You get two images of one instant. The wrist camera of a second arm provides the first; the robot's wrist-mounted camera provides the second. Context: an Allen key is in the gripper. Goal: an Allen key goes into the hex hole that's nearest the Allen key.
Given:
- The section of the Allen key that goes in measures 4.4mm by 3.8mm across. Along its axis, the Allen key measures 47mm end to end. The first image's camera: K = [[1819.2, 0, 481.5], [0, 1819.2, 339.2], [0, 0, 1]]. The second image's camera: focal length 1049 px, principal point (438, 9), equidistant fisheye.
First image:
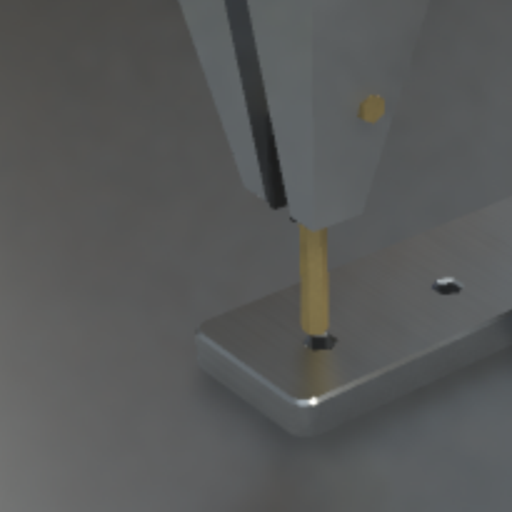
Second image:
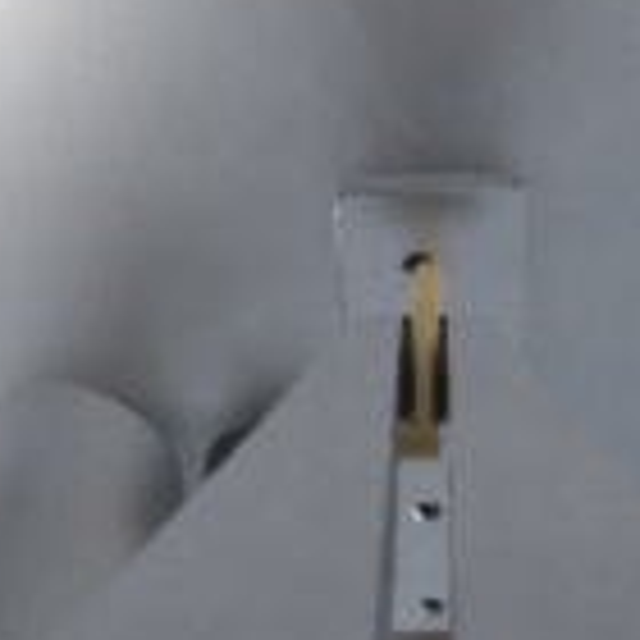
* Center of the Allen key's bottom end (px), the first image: (315, 329)
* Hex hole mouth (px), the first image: (320, 341)
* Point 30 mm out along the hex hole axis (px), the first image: (313, 175)
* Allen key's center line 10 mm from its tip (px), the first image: (314, 276)
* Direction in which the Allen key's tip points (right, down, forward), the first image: [-0.03, 0.85, 0.53]
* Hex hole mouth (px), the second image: (417, 266)
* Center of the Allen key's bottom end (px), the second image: (427, 271)
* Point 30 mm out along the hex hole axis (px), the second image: (413, 367)
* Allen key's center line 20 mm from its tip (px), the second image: (425, 337)
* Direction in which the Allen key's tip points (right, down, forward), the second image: [0.01, -0.26, 0.96]
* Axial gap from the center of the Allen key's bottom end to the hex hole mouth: 1.3 mm
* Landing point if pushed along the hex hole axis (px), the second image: (428, 267)
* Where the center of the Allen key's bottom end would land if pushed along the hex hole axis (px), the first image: (315, 336)
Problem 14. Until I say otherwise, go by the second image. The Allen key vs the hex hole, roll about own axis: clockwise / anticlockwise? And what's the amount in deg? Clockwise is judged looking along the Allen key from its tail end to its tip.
Can't tell exactly from this view: somewhere between 17.0° clockwise and 14.0° anticlockwise. I'd look again from closer, or from another side.
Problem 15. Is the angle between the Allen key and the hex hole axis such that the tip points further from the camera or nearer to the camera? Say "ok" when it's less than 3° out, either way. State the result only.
ok
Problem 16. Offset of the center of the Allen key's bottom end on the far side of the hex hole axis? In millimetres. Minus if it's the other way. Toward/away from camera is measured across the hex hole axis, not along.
0.2
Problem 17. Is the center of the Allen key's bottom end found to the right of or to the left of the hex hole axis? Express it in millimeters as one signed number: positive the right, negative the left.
1.7
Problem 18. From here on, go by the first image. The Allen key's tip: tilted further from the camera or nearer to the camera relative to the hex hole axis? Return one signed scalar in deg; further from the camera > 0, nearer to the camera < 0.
-0.3
